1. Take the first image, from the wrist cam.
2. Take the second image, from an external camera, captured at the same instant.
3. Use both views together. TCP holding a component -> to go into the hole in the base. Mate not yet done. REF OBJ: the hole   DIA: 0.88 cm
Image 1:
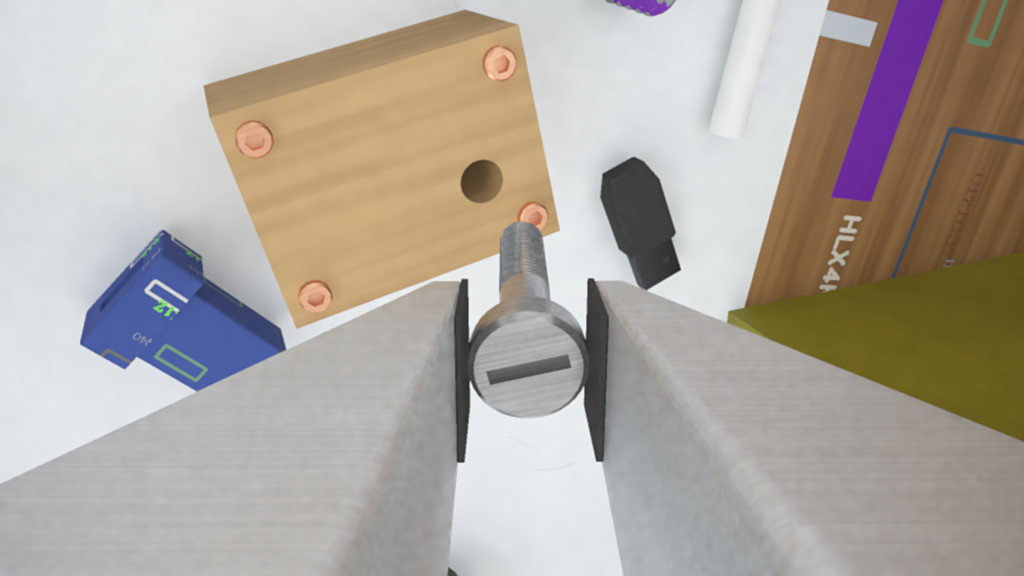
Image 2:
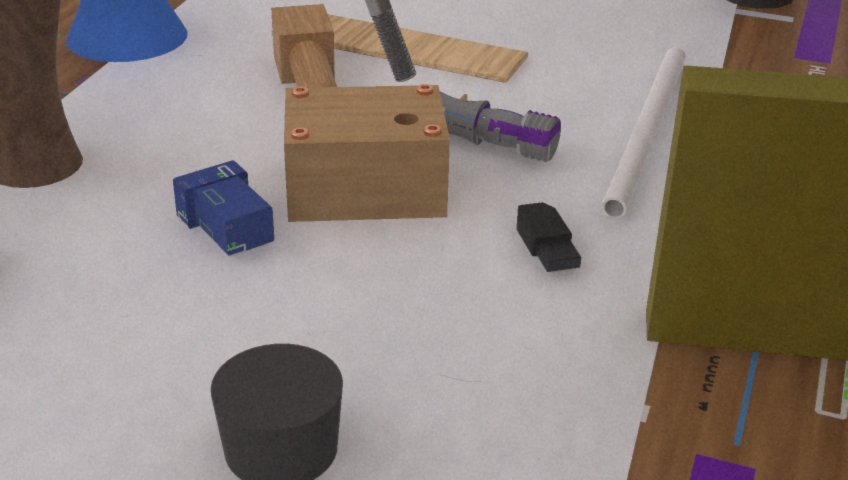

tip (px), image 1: [521, 241]
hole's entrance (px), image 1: [481, 181]
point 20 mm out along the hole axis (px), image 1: [519, 212]
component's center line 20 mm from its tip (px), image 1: [524, 284]
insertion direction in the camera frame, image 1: [-0.37, -0.39, 0.84]
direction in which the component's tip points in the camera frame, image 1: [-0.02, -0.39, 0.92]
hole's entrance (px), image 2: [406, 119]
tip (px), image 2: [406, 77]
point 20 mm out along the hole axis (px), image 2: [406, 67]
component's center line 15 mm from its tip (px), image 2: [391, 37]
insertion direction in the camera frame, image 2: [-0.02, 0.83, 0.55]
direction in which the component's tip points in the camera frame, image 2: [0.33, 0.83, 0.46]
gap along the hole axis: 19.2 mm
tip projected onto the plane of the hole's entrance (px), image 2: [405, 126]
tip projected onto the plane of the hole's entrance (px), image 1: [485, 208]
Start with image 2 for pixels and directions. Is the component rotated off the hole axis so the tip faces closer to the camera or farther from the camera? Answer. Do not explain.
closer
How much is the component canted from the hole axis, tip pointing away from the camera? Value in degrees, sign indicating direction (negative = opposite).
-4.9
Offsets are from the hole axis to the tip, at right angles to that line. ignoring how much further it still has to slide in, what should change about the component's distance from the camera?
make it farther
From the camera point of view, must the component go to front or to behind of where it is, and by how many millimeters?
To behind, 5.7 mm
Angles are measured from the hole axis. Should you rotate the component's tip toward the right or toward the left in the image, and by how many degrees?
Toward the left, 20.3°
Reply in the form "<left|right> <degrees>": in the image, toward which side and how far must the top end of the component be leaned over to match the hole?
right 20.3
